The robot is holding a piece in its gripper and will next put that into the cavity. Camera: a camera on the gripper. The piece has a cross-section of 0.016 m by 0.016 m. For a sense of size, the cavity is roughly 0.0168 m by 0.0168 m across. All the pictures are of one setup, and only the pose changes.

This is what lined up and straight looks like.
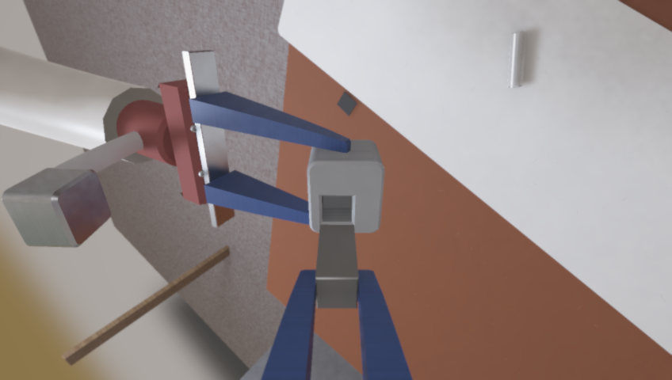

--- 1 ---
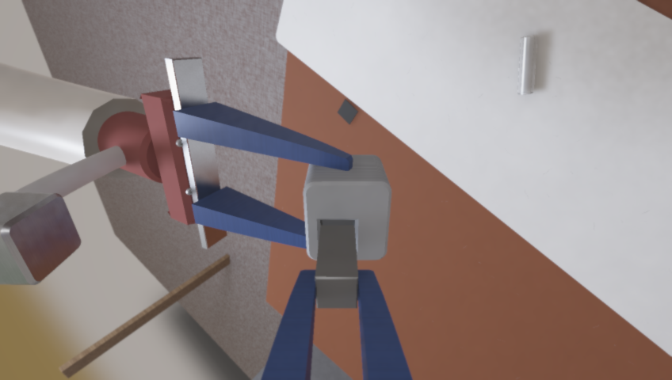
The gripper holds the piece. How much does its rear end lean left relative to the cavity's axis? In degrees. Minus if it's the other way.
0.6
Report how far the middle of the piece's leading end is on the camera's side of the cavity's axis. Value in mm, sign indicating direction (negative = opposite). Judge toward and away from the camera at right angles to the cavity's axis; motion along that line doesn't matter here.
0.2
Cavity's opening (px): (337, 236)
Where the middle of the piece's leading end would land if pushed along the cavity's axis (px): (337, 235)
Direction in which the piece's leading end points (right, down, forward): [0.02, -0.45, 0.89]

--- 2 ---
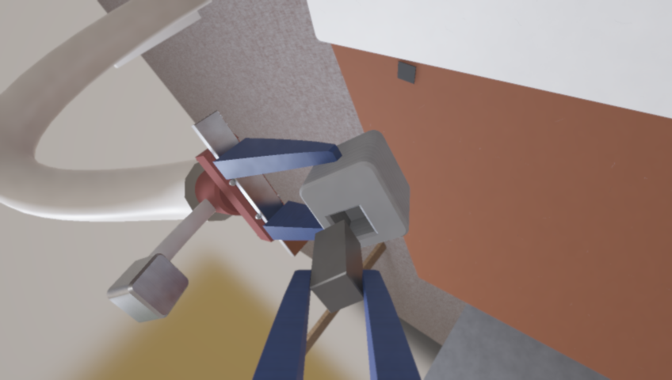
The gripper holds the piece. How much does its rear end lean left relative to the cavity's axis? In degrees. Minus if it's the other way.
-10.5
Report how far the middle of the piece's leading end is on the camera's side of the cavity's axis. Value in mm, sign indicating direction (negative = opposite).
-4.2
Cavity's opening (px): (351, 225)
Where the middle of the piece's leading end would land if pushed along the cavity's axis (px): (340, 228)
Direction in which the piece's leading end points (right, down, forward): [0.00, -0.46, 0.89]

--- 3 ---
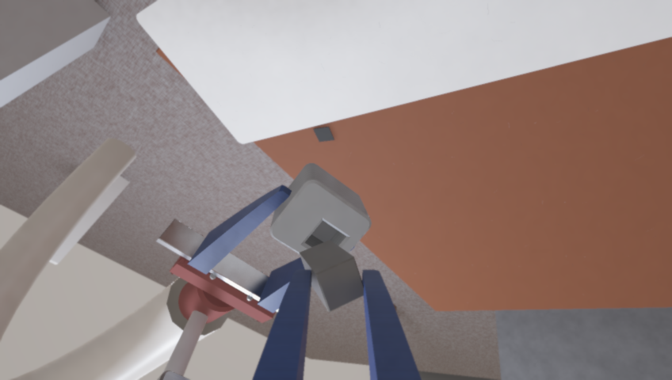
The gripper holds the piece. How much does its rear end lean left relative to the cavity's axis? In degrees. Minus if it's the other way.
-12.8
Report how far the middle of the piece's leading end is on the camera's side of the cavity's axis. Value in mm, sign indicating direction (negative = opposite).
1.0
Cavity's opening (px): (325, 240)
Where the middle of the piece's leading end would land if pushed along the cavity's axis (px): (317, 240)
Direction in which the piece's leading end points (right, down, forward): [-0.29, -0.03, 0.96]
